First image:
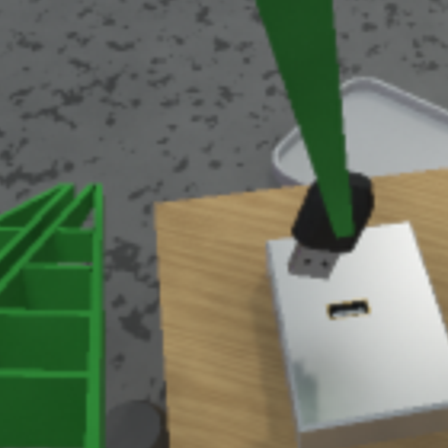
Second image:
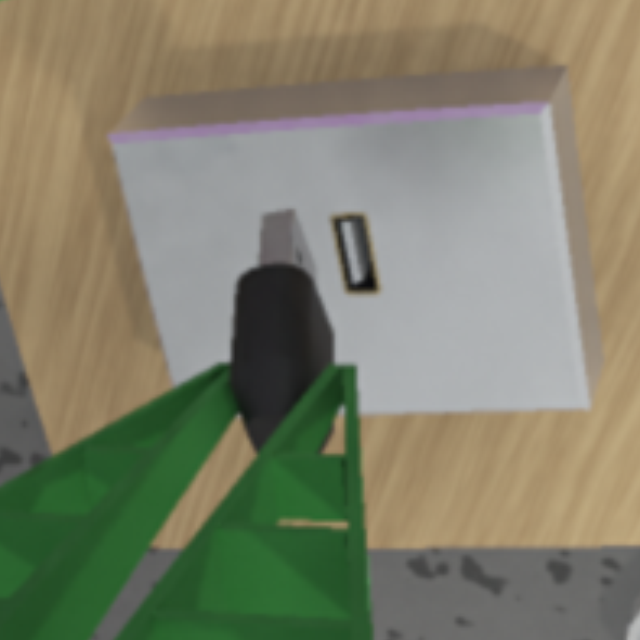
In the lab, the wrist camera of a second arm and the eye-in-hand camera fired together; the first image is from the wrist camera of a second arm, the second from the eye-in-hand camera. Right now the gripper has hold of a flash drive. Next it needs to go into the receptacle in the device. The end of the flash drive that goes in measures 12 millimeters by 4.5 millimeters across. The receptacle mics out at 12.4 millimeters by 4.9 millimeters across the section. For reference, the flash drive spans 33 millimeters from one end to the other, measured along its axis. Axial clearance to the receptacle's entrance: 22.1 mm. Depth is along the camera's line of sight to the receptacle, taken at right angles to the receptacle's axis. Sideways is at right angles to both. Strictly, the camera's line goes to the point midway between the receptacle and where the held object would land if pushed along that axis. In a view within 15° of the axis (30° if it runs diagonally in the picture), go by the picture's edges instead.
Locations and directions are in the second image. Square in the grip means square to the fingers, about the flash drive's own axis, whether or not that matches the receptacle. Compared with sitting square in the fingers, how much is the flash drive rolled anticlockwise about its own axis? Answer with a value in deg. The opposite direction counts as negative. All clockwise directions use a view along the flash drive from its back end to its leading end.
+4

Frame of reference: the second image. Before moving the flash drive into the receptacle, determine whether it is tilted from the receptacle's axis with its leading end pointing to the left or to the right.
Left

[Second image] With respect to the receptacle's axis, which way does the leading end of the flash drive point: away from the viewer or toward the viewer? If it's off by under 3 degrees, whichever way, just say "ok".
Toward

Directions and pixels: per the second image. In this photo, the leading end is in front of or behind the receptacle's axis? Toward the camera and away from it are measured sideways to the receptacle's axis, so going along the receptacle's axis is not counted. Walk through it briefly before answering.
The second image: leading end at (289, 241), receptacle at (355, 254)
The first image: leading end at (307, 272), receptacle at (348, 309)
Let g be the gap along the axis, d the offset away from the second image's camera, and s the offset to the right in the second image
s ≈ -8.8 mm
In the second image it looks 3.1 mm out along the axis: 0.52 g + 0.85 d + 0.03 s = 3.1
In the first image it looks 9.1 mm out along the axis: 0.56 g - 0.34 d + 0.75 s = 9.1
Solving: g = 22.2 mm, d = -9.6 mm
=> In front
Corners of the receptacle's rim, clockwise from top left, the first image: (326, 305), (366, 299), (369, 312), (329, 318)
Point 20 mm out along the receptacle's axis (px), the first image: (351, 269)
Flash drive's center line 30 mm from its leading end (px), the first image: (346, 188)
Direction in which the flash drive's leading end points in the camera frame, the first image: [-0.35, 0.79, 0.50]
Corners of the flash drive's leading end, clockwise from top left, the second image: (261, 212), (294, 207), (317, 269), (285, 274)
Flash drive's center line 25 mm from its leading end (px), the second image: (282, 390)
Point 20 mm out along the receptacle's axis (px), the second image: (316, 320)
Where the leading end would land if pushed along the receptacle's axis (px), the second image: (336, 173)
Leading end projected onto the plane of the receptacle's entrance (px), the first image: (306, 316)

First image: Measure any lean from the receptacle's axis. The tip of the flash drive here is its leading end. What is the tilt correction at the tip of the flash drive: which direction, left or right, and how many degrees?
Right, 18°
